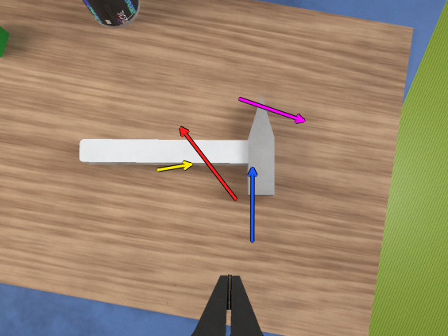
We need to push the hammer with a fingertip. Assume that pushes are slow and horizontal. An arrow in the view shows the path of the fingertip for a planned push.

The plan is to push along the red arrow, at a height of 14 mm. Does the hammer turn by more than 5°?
Yes.

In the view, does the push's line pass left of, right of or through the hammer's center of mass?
Left of it

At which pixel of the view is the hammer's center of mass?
(250, 155)

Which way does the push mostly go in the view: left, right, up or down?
up

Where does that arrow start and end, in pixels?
From (235, 198) to (181, 128)
